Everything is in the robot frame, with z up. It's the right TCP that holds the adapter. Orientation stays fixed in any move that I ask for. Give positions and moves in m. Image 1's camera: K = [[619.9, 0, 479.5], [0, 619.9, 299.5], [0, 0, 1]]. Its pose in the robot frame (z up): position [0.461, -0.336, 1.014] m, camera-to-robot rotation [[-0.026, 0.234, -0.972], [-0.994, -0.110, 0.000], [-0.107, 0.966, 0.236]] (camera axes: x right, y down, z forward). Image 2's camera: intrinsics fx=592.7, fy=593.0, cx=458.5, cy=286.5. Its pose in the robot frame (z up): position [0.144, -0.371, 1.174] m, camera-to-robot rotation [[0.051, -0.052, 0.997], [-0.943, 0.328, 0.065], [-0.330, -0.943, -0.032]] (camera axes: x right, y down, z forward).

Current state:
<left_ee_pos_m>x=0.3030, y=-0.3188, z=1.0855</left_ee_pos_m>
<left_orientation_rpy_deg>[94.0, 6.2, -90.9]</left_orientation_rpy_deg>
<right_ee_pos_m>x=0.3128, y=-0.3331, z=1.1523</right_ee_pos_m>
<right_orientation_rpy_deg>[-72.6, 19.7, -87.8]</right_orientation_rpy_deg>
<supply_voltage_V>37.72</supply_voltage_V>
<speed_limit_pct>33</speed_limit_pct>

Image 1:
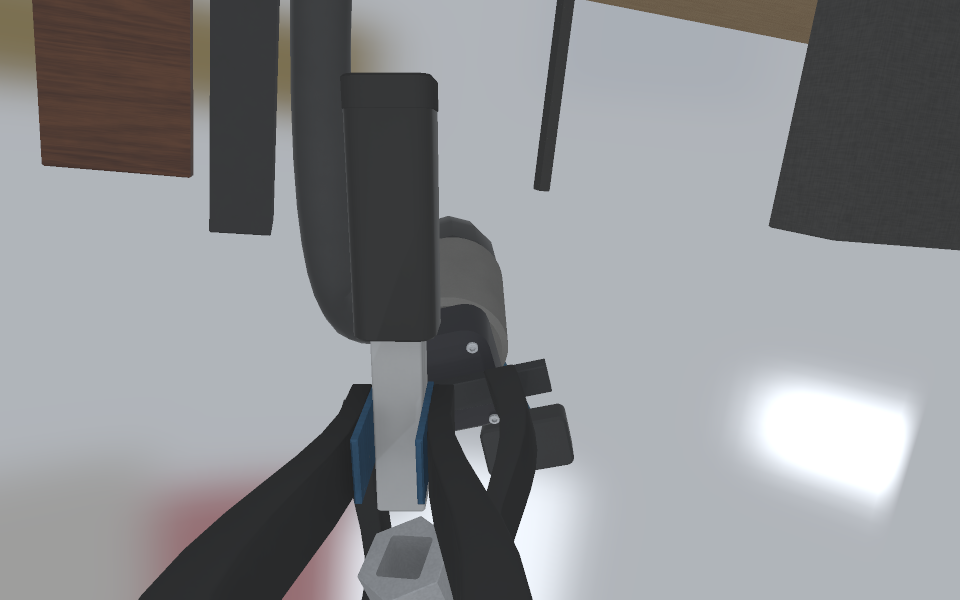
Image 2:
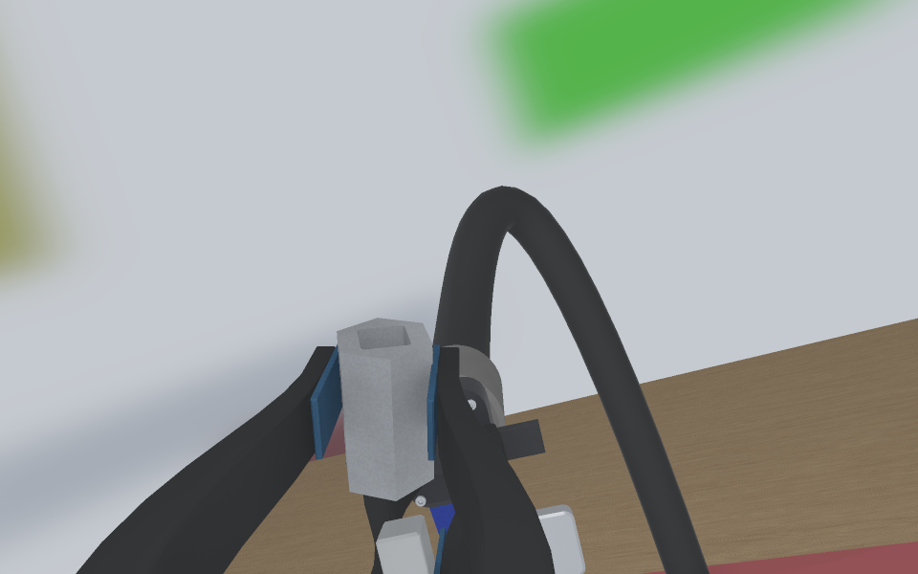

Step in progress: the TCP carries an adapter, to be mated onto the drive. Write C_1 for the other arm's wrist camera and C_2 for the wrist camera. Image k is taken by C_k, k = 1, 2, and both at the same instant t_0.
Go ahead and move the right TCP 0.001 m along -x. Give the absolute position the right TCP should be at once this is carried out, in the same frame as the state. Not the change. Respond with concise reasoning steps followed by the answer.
Now at x=0.3128, y=-0.3331, z=1.1523
Move by x=-0.0010, y=0.0000, z=0.0000
x: 0.3128 - 0.0010 = 0.3118
y: -0.3331 + 0.0000 = -0.3331
z: 1.1523 + 0.0000 = 1.1523
Answer: x=0.3118, y=-0.3331, z=1.1523
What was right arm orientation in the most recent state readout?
[-72.6, 19.7, -87.8]
